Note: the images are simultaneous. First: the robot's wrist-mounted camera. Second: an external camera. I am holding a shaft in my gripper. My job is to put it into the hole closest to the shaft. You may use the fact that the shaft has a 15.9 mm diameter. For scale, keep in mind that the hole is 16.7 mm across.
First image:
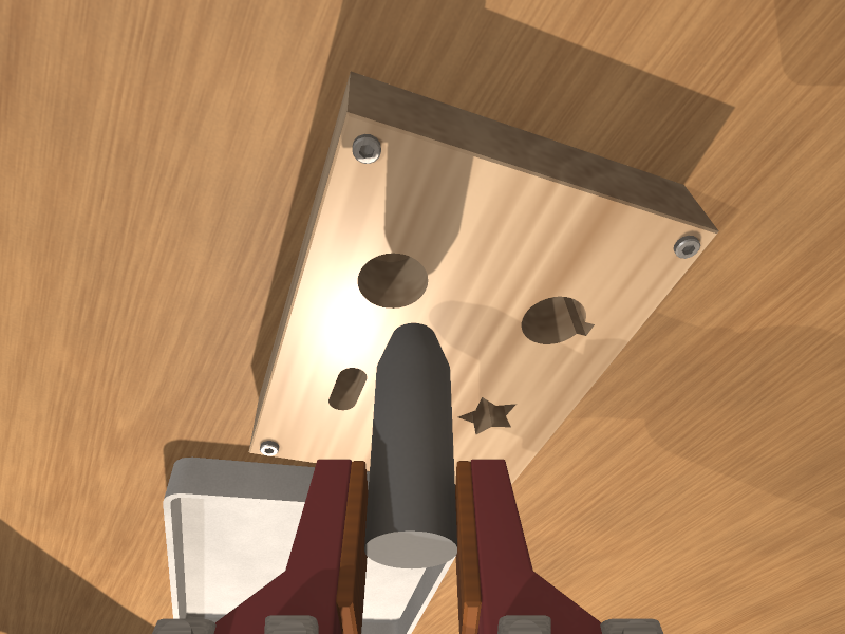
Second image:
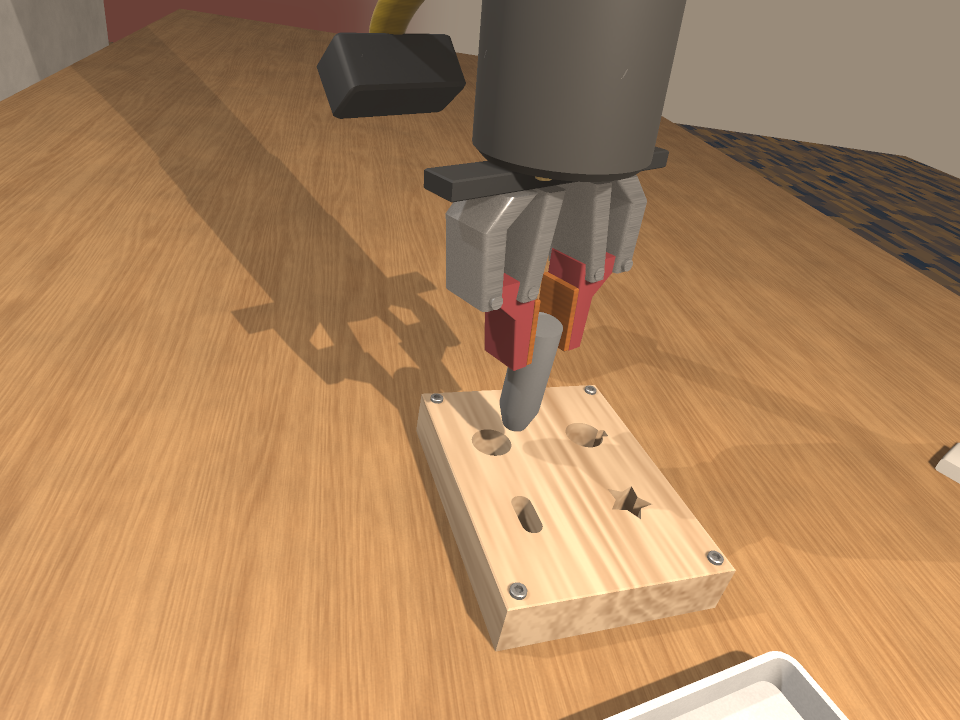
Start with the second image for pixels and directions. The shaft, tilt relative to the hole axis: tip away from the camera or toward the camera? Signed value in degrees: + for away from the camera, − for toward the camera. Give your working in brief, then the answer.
If it were straight, the shaft would be seen about 54° from end-on
It's seen about 48° from end-on
Its rear end leans 54 - 48 = 6° toward the camera, so its tip points away from the camera
Final answer: 6
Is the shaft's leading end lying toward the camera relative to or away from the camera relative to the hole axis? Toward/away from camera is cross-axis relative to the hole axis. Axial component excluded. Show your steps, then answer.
The second image: tip at (514, 422), hole at (491, 442)
The first image: tip at (413, 337), hole at (392, 281)
Let g be the gap along the axis, d the offset away from the second image's camera, and s the offset to the right in the second image
s ≈ 7.3 mm
In the second image it looks 9.6 mm out along the axis: 0.78 g + 0.62 d - 0.01 s = 9.6
In the first image it looks 12.8 mm out along the axis: 0.63 g - 0.52 d + 0.58 s = 12.8
Solving: g = 13.0 mm, d = -0.7 mm
Final answer: toward
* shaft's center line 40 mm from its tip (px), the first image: (411, 504)
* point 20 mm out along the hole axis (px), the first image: (395, 341)
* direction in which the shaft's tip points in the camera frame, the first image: [0.00, -0.73, 0.69]
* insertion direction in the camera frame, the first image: [-0.06, -0.67, 0.74]
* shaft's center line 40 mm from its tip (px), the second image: (535, 343)
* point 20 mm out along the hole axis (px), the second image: (500, 403)
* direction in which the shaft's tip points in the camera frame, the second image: [-0.16, 0.78, 0.60]
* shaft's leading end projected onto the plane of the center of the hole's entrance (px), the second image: (508, 447)
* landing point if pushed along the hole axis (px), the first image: (411, 300)
